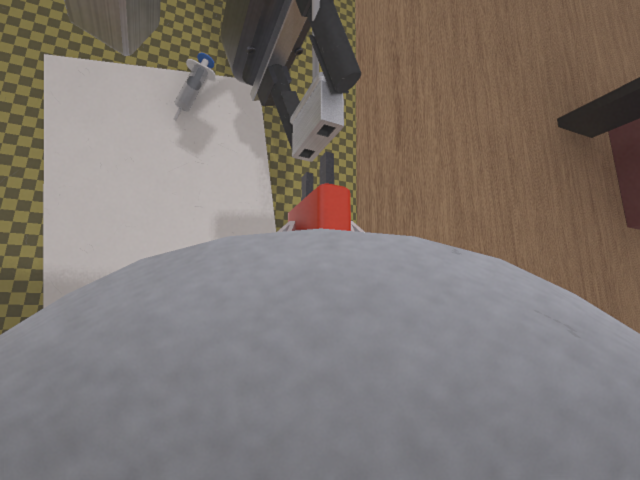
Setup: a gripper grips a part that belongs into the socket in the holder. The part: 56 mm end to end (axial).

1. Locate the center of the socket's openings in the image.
(315, 143)
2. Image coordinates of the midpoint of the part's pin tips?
(316, 165)
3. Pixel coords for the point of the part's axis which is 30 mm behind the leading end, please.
(316, 224)
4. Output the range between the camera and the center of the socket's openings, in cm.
15.7 cm
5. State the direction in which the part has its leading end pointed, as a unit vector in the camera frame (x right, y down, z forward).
[0.00, -0.96, 0.27]
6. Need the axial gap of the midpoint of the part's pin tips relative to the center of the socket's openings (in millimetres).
9.8 mm
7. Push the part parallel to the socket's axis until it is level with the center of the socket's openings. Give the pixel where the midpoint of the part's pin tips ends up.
(316, 147)
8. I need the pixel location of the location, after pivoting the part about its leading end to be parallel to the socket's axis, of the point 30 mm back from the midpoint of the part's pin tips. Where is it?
(316, 225)
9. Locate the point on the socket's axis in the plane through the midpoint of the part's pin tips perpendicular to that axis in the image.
(315, 161)
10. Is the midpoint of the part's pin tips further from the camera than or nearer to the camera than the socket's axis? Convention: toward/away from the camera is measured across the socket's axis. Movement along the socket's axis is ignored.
Further
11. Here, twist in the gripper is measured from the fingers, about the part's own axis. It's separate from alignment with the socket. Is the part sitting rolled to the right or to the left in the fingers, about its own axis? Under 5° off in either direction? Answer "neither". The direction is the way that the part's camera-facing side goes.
Right
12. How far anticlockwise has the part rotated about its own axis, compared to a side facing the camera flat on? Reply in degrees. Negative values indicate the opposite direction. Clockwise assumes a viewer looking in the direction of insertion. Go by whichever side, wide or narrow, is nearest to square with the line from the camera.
-25
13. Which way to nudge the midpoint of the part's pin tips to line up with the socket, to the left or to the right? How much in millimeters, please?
Left, 0.4 mm
